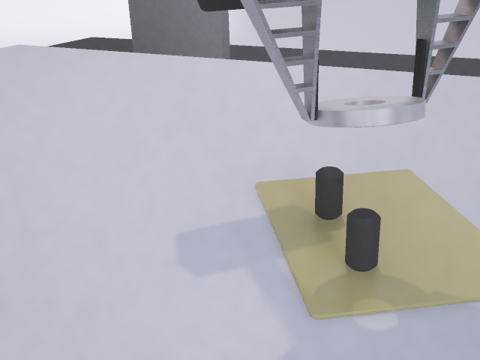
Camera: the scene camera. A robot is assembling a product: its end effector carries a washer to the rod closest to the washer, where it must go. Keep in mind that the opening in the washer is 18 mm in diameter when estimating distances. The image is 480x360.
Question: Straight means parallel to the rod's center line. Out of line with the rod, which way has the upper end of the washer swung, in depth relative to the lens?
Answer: Away from the lens
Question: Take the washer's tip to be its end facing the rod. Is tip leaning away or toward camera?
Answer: toward
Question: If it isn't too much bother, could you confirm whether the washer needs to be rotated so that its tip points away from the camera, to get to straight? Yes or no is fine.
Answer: Yes
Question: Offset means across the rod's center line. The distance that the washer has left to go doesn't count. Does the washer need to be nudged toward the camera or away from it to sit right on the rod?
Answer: Toward it
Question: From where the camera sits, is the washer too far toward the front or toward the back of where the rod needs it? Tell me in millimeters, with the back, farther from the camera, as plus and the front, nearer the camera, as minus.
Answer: +2.7 mm
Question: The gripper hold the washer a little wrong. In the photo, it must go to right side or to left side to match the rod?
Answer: Right side
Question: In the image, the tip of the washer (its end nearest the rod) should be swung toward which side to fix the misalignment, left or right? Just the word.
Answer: left
